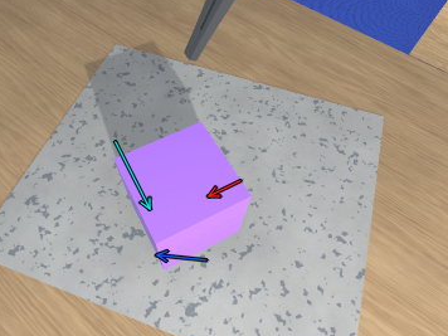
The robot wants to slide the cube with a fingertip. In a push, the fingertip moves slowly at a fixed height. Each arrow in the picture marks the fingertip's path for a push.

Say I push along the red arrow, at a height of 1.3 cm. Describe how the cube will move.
It slides along with almost no turn.

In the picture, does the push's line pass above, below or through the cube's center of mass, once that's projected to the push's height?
Through it

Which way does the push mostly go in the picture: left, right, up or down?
left

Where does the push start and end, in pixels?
From (240, 180) to (208, 196)
